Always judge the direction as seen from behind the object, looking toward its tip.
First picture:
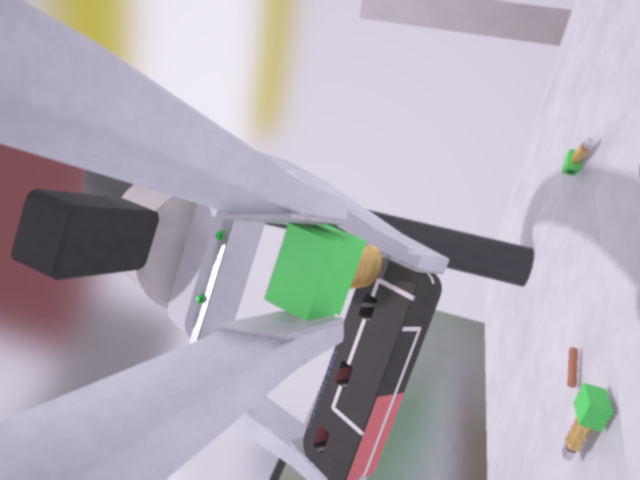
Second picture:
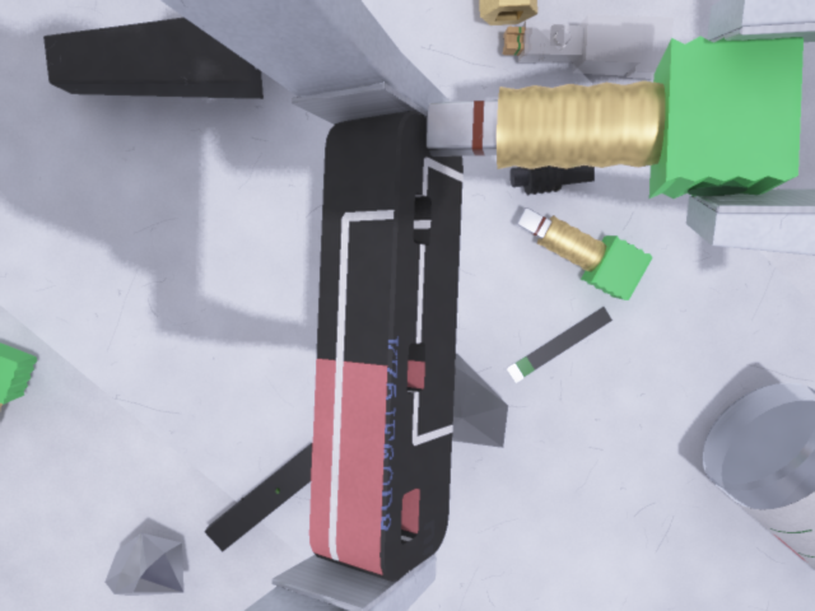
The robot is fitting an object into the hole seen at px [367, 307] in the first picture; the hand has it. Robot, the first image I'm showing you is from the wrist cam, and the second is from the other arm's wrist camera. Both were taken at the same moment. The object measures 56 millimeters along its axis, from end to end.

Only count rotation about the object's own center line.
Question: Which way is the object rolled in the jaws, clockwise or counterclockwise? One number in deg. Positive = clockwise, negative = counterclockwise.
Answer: +18.8
